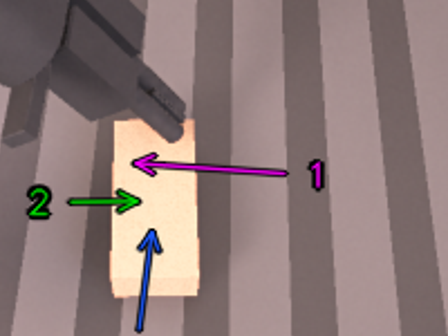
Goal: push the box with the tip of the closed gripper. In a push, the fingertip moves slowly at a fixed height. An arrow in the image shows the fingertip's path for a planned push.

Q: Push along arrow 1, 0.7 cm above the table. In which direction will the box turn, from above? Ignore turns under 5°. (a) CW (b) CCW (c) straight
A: b
